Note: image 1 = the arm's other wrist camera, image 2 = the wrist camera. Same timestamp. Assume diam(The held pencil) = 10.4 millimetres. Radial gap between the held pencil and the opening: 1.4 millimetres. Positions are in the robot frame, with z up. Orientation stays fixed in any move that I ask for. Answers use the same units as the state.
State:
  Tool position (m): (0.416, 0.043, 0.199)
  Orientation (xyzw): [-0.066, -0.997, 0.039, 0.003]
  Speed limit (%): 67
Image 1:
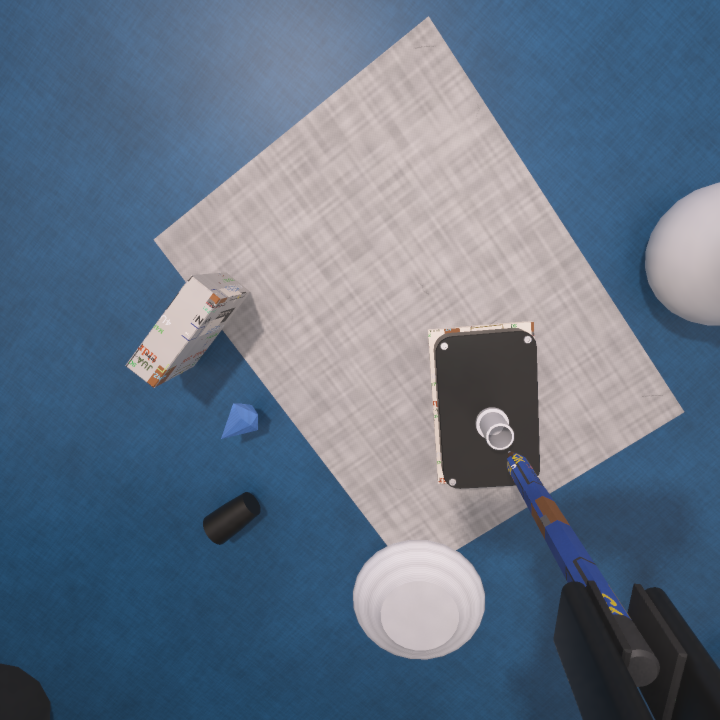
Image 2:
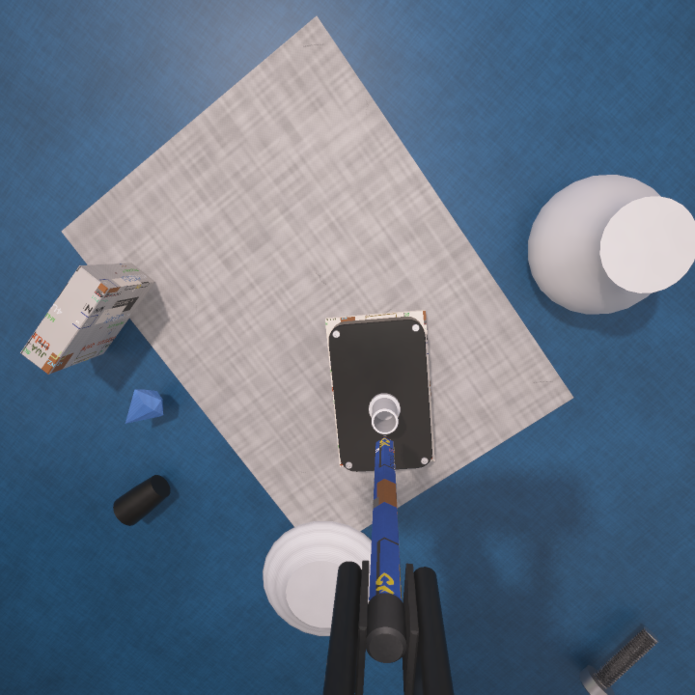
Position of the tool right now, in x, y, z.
(0.416, 0.043, 0.199)
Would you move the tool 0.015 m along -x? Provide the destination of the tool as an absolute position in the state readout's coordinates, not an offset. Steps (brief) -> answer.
Now at (0.416, 0.043, 0.199)
Move by (-0.015, 0.000, 0.000)
x: 0.416 - 0.015 = 0.401
y: 0.043 + 0.000 = 0.043
z: 0.199 + 0.000 = 0.199
So: (0.401, 0.043, 0.199)
